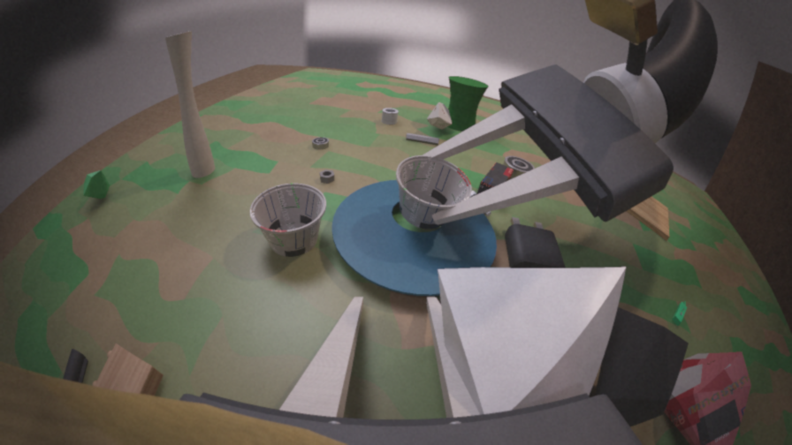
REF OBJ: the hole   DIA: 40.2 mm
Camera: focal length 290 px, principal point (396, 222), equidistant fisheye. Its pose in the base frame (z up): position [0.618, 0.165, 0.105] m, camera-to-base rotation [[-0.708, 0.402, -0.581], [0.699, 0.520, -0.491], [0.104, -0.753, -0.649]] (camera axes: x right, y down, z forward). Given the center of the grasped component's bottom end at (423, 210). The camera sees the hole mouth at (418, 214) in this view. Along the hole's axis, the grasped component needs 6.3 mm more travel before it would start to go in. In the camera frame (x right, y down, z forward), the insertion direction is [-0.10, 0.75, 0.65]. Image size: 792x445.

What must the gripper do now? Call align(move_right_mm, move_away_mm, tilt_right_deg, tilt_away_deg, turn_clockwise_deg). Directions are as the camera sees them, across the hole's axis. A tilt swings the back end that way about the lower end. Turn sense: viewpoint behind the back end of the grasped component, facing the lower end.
align(-3.3, 2.5, -6, 6, 0)
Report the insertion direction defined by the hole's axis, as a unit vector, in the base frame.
[0.00, 0.00, -1.00]
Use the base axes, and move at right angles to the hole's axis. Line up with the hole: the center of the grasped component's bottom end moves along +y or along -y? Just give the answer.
-y
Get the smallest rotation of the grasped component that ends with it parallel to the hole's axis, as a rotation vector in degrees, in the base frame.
[8, -2, 0]
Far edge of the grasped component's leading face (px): (426, 195)
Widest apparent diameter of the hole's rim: 53 px
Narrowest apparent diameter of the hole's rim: 33 px
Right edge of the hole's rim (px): (444, 219)
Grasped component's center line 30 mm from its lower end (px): (434, 179)
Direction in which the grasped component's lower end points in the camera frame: [-0.18, 0.66, 0.73]
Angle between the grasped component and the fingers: 59°
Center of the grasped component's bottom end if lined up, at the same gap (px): (419, 207)
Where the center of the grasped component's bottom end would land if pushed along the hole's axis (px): (422, 217)
